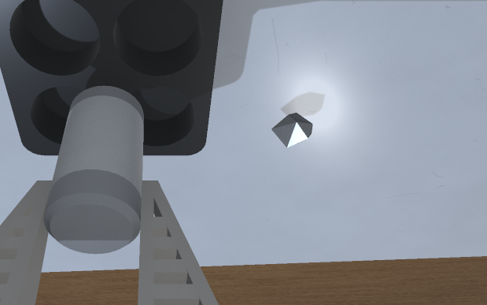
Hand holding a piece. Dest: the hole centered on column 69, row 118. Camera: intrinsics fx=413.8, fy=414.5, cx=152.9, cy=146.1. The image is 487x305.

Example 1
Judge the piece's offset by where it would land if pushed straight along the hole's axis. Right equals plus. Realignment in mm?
-13.5 mm

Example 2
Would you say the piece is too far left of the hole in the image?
No

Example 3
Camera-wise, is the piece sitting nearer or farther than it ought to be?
nearer

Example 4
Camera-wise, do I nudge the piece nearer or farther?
farther

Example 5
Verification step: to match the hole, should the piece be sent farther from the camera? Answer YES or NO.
YES
